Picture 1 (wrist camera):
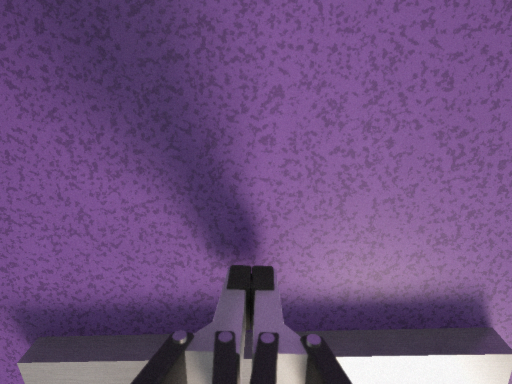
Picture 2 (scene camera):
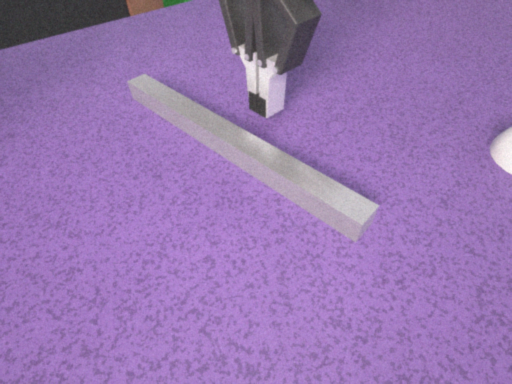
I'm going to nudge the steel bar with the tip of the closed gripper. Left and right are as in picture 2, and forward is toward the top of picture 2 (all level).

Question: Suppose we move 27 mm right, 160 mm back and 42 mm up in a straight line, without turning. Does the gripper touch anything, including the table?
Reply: No.
